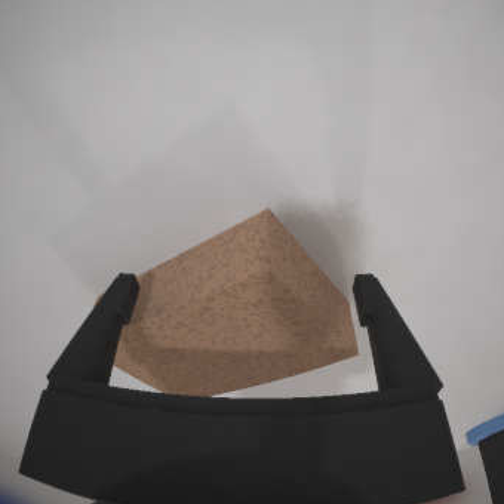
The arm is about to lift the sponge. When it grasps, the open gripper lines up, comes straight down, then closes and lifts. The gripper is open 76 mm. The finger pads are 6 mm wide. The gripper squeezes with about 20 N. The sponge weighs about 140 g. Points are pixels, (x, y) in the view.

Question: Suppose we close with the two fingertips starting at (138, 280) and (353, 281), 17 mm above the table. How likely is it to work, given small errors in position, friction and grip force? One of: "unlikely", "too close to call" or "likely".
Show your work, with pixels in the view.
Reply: Way in: clear.
The fingers overlap it by 11 mm from their tips.
They meet a corner or a slope.
That's too steep for friction to hold.
Answer: unlikely
